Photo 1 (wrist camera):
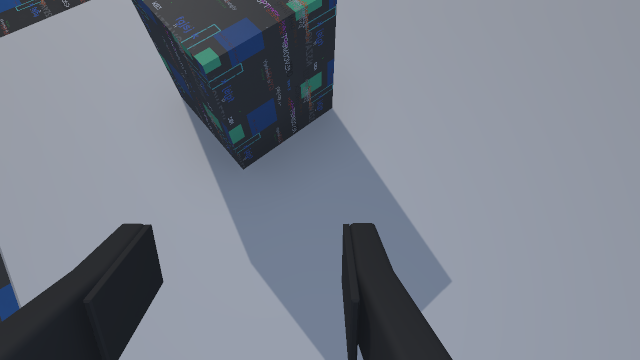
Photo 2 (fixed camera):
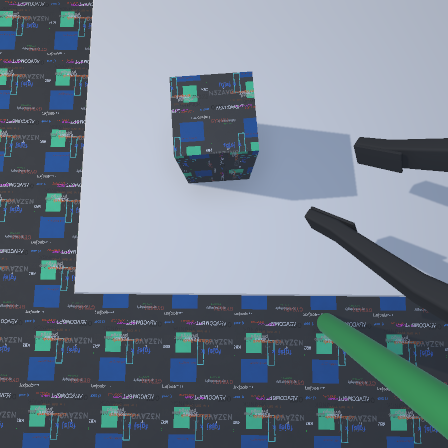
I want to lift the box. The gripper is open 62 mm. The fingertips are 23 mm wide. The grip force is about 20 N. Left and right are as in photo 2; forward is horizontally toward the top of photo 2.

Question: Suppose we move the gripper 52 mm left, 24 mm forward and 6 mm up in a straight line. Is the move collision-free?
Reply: Yes
